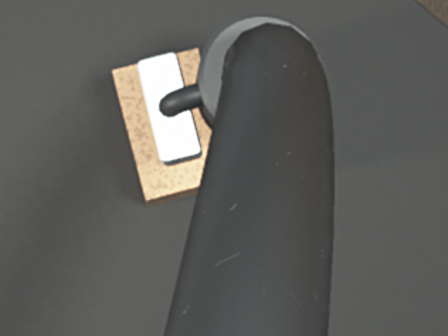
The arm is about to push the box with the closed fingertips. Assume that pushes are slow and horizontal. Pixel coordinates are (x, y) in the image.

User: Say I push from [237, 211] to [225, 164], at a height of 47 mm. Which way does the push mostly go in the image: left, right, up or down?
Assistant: up

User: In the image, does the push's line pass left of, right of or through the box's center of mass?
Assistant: Right of it

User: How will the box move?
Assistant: It slides, and turns counterclockwise by about 15° (seen from above).
